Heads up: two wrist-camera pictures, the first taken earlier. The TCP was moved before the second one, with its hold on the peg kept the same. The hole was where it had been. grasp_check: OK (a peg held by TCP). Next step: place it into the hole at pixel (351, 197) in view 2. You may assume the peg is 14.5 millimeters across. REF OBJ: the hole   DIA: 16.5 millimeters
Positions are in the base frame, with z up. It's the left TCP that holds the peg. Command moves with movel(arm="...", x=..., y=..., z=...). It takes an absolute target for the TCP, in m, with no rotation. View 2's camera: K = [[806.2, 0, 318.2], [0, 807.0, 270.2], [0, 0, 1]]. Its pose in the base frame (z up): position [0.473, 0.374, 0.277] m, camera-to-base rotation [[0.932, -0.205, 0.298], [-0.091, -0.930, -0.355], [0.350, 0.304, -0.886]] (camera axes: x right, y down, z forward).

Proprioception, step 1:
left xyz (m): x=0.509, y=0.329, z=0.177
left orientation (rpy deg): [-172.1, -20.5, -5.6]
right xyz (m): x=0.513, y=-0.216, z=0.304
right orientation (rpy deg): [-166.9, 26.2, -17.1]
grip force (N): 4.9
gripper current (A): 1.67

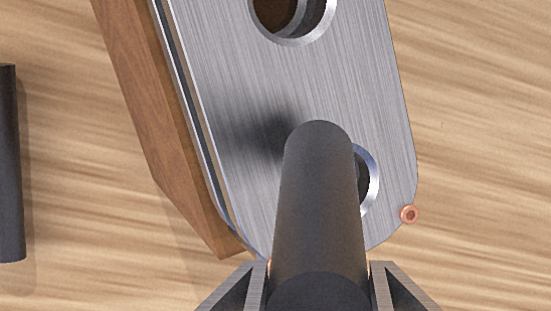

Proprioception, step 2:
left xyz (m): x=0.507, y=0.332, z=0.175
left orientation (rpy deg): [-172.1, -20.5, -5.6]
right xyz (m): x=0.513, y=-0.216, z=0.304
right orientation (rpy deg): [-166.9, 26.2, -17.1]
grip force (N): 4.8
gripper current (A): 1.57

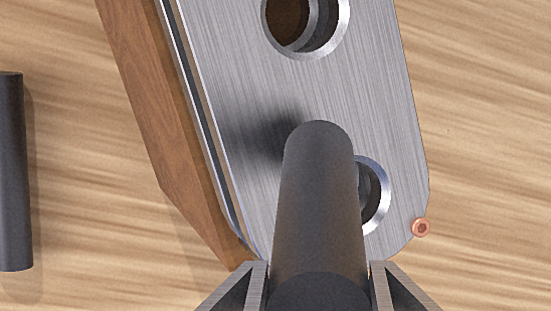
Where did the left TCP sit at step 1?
x=0.509, y=0.329, z=0.177
